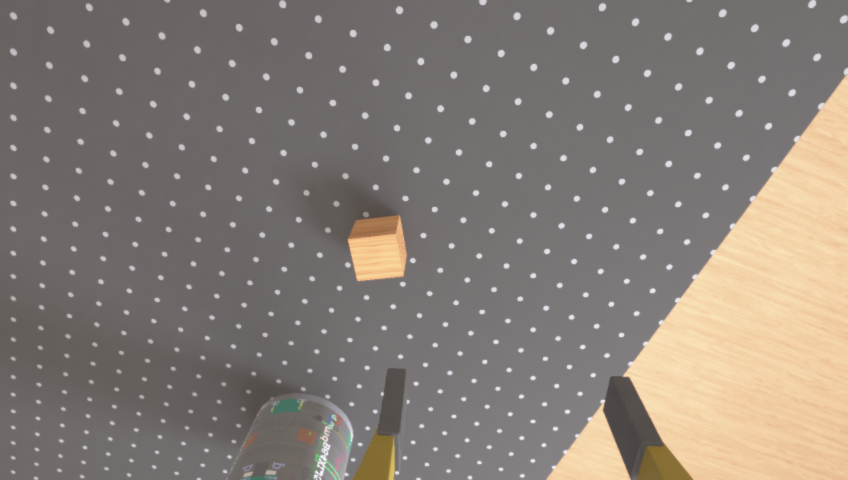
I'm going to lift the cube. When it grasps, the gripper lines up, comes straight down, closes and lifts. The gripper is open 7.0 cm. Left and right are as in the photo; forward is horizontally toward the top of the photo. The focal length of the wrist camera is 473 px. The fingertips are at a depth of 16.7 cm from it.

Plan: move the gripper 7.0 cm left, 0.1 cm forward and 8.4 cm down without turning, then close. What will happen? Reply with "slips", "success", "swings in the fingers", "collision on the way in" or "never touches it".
success

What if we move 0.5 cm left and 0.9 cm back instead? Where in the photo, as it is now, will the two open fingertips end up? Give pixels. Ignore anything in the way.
(393, 404) and (587, 412)

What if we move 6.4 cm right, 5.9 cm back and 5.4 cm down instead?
(542, 403) and (682, 408)

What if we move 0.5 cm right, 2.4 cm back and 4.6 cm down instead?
(425, 355) and (577, 360)

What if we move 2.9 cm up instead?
(400, 453) and (635, 463)

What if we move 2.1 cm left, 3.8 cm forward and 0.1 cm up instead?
(338, 294) and (559, 301)

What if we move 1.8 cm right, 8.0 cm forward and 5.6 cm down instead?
(461, 126) and (643, 130)

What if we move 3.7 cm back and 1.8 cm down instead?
(411, 422) and (578, 428)
